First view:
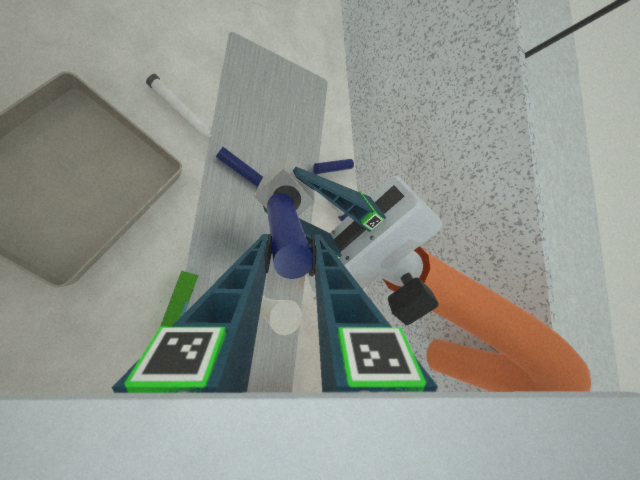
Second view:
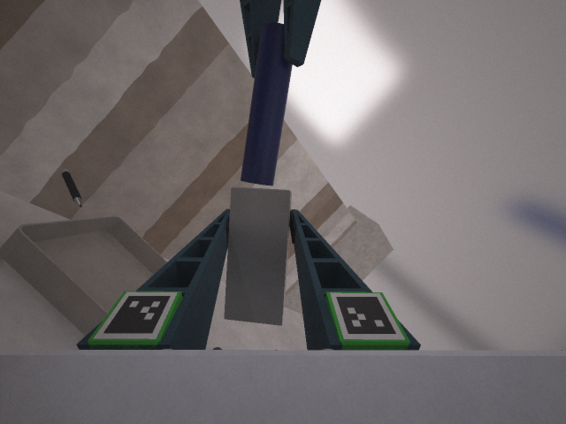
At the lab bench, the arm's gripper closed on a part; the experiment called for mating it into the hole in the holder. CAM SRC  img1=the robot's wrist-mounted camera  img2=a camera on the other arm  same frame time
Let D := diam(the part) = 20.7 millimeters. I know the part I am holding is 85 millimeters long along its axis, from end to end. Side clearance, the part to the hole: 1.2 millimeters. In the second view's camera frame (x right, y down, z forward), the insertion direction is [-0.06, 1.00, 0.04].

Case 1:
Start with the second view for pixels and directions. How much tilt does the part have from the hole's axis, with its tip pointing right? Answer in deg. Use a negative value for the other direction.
-5
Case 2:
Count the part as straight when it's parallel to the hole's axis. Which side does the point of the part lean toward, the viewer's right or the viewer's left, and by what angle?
The viewer's left, 5°
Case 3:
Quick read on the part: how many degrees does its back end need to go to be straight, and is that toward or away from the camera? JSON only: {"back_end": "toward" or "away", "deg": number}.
{"back_end": "away", "deg": 7}
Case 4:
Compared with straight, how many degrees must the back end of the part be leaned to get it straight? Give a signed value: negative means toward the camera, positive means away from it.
+7°
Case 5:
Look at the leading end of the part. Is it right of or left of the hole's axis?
Left
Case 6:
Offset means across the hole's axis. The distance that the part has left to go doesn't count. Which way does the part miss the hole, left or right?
left
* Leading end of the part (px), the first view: (280, 205)
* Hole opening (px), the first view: (286, 199)
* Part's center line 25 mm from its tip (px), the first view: (283, 217)
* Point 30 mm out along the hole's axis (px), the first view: (284, 213)
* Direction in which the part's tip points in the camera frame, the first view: [-0.17, -0.44, 0.88]
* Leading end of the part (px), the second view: (256, 183)
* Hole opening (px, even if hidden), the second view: (266, 189)
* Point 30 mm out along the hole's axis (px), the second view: (269, 140)
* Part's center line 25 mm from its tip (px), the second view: (263, 142)
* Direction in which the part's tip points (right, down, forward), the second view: [-0.16, 0.98, 0.15]
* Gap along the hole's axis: 4 mm
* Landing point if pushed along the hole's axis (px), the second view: (256, 189)
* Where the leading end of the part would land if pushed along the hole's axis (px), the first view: (280, 204)
